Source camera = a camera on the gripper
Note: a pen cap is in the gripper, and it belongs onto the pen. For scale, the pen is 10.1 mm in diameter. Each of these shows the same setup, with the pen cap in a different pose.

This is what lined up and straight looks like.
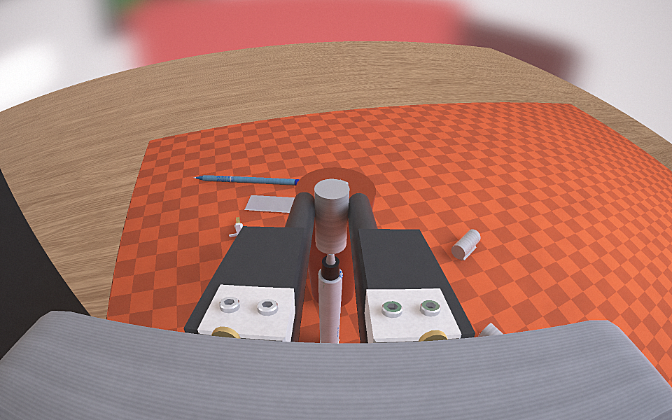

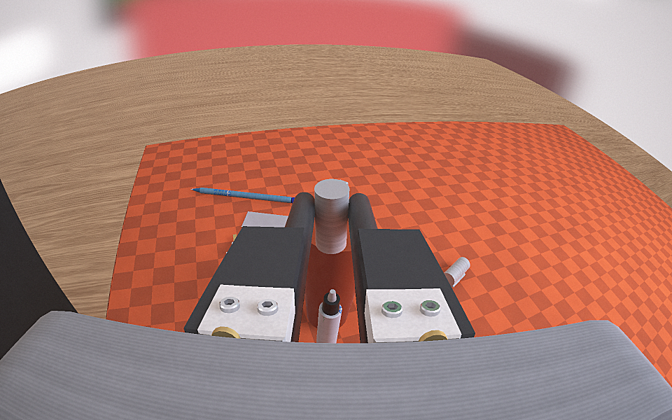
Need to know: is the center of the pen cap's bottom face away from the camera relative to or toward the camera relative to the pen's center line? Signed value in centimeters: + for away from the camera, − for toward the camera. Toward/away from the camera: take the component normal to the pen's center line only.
0.73
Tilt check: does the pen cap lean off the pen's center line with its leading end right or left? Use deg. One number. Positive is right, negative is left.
3
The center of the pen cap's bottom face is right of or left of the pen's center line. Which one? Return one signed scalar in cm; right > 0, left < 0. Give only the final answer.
-0.37
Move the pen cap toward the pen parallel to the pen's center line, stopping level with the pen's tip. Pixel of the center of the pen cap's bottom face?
[327, 280]
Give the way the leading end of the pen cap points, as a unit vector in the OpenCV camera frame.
[-0.02, 0.78, 0.62]
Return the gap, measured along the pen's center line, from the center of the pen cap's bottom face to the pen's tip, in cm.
2.83 cm

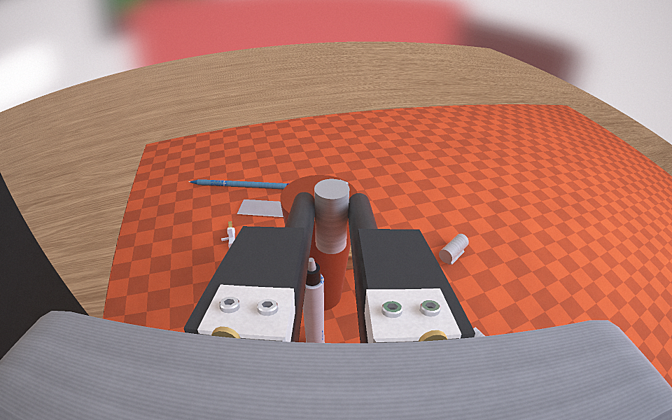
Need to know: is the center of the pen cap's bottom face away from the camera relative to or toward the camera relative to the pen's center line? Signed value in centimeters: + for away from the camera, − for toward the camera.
-0.23
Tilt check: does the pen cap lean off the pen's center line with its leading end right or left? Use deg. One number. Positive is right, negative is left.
0
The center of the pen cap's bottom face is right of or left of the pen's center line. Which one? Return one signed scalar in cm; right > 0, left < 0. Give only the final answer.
1.01
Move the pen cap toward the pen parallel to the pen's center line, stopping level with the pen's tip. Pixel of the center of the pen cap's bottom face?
[330, 262]
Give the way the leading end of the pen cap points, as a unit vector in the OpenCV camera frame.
[-0.02, 0.78, 0.62]
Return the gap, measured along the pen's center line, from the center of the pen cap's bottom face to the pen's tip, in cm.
1.40 cm

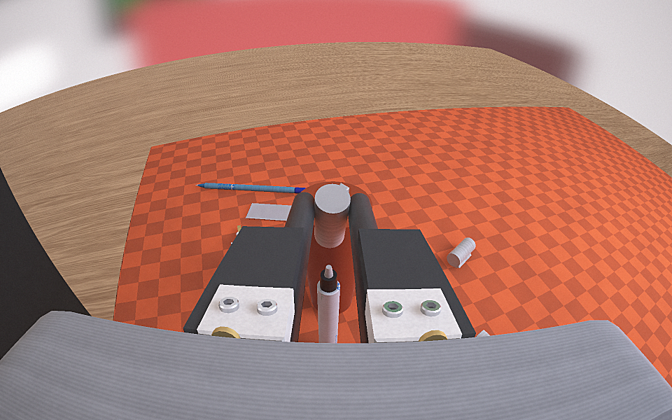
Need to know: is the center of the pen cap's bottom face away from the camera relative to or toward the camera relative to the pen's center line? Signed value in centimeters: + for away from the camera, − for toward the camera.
0.48
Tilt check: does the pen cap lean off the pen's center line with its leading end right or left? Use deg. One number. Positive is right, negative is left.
-2
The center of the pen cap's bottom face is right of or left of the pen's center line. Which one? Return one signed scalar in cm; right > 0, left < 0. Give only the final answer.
0.01
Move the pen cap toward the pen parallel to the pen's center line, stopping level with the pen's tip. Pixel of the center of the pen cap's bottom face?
[329, 260]
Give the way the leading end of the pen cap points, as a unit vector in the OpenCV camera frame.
[-0.06, 0.54, 0.84]
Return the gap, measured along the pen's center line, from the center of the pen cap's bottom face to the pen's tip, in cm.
1.88 cm

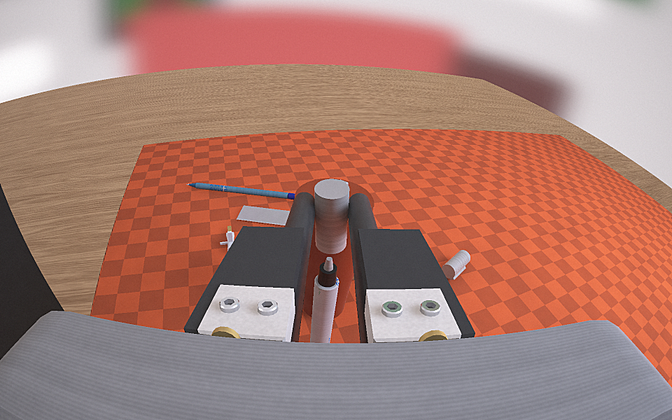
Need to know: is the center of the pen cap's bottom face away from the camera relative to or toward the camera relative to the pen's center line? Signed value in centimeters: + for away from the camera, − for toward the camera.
0.15
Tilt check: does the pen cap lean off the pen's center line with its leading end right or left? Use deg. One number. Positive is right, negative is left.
4
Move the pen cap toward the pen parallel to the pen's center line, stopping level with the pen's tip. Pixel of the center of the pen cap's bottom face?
[329, 256]
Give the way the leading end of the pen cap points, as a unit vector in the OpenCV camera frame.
[-0.02, 0.78, 0.62]
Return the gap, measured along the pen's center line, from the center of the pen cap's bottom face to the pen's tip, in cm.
0.88 cm

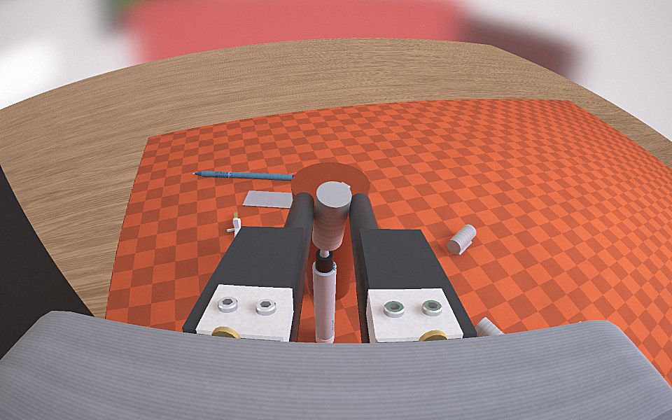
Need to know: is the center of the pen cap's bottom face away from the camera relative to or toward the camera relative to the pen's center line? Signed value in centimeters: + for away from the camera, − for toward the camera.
-0.10
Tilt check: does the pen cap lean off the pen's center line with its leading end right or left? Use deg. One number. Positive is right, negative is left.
-5
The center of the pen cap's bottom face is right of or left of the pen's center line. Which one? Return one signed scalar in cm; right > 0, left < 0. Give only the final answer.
0.14
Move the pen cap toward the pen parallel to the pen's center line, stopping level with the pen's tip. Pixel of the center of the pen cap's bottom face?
[327, 247]
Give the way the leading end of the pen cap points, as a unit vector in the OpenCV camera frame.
[-0.11, 0.65, 0.75]
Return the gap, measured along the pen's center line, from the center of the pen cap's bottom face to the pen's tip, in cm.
0.59 cm
